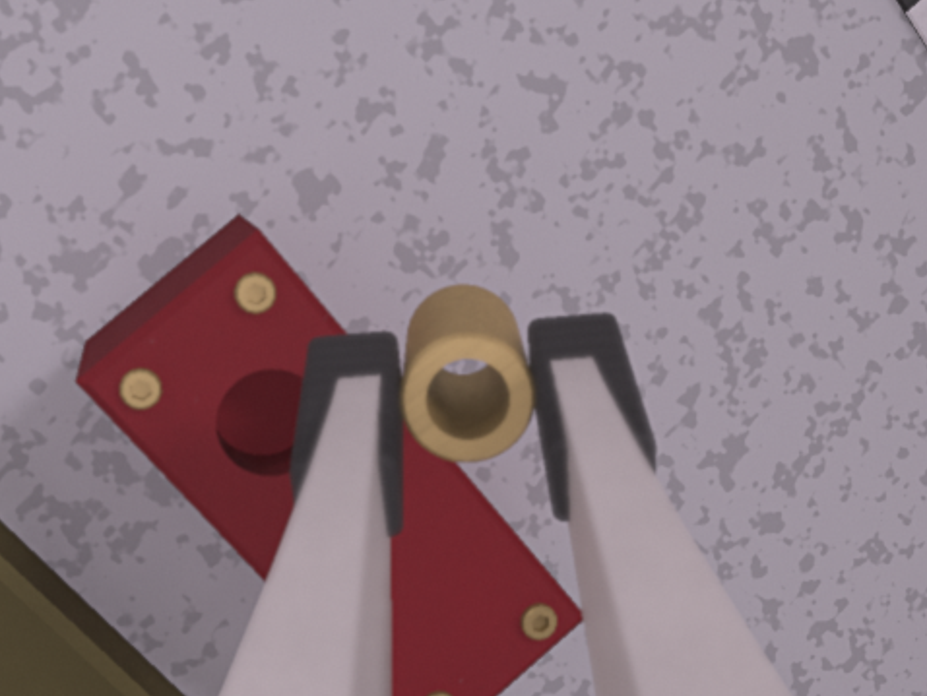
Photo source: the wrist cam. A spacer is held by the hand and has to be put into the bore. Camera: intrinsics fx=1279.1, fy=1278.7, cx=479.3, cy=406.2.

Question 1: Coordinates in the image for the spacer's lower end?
[463, 339]
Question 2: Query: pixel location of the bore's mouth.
[271, 423]
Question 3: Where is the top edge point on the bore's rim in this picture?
[270, 368]
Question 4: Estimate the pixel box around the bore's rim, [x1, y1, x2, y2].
[215, 369, 326, 476]
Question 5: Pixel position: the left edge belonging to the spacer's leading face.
[406, 339]
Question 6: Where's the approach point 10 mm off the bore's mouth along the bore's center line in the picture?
[280, 440]
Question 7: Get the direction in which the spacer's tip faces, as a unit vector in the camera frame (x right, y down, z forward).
[-0.03, -0.28, 0.96]
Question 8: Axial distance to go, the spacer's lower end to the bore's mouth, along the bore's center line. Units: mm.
Can't tell exactly when looking along the axis: about 7 to 24 mm. A look from the side would help.
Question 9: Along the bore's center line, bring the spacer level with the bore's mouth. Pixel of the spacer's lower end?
[443, 327]
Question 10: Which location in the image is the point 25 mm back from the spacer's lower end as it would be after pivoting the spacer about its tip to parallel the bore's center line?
[522, 376]
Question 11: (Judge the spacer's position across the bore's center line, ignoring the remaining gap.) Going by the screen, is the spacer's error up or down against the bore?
The error is up on the screen.
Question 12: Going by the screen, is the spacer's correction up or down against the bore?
The correction is down on the screen.
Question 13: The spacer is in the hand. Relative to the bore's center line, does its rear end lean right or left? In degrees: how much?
Left, 13°
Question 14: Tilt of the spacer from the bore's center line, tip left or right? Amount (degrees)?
Right, 13°
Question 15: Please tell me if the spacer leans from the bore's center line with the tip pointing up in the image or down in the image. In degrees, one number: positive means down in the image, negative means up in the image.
-4
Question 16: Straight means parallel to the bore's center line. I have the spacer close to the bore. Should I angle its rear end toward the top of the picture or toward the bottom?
Top
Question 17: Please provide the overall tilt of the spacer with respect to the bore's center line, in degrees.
14°
